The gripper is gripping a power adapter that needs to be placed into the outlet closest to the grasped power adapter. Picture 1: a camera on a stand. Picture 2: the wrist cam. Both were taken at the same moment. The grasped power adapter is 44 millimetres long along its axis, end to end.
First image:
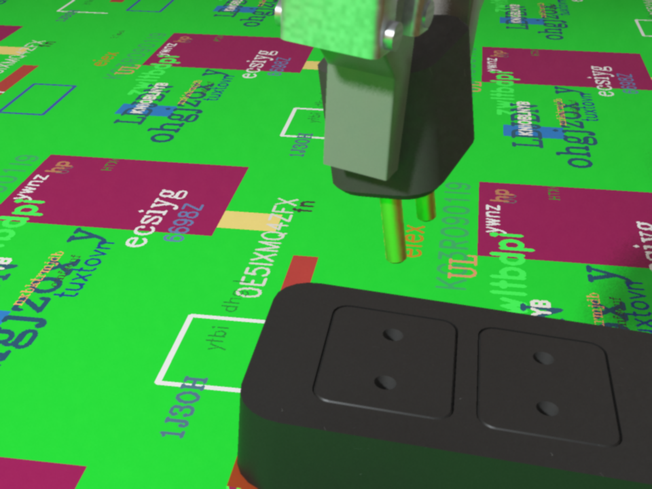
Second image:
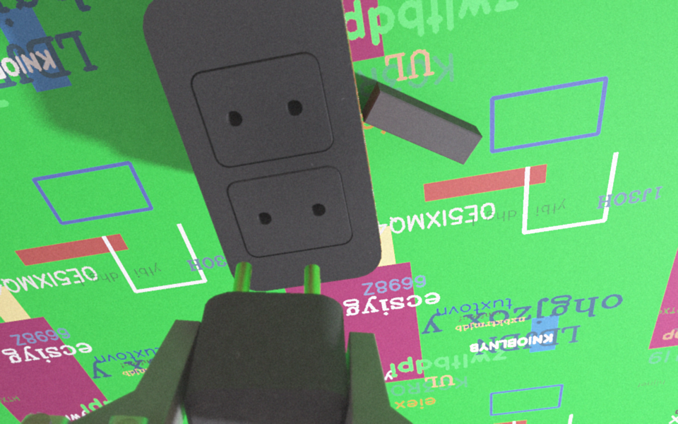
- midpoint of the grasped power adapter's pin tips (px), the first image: [412, 238]
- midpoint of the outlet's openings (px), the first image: [389, 357]
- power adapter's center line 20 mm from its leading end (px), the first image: [404, 153]
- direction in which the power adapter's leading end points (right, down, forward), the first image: [0.12, 0.87, 0.47]
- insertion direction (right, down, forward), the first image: [-0.08, 0.86, 0.50]
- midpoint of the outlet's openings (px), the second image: [291, 214]
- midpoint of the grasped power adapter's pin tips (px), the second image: [278, 267]
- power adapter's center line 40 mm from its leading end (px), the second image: [268, 403]
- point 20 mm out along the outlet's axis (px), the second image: [285, 246]
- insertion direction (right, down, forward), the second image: [0.00, -0.49, 0.87]
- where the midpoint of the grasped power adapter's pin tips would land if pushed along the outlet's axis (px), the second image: [288, 211]
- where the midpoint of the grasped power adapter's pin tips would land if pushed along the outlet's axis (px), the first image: [395, 357]
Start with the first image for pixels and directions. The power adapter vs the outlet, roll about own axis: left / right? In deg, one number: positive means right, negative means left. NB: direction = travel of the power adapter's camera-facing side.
-16
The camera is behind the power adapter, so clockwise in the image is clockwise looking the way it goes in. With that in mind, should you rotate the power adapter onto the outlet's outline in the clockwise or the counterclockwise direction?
Rotate it in the counterclockwise direction.
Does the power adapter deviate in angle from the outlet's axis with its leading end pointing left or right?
right
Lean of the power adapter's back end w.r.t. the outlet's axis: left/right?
left
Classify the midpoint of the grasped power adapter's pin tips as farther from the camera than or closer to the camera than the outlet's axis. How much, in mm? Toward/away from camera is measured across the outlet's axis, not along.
farther, 1 mm
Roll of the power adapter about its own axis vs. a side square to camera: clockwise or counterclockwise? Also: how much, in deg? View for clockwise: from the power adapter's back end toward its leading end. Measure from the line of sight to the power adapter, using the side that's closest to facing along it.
clockwise, 22°
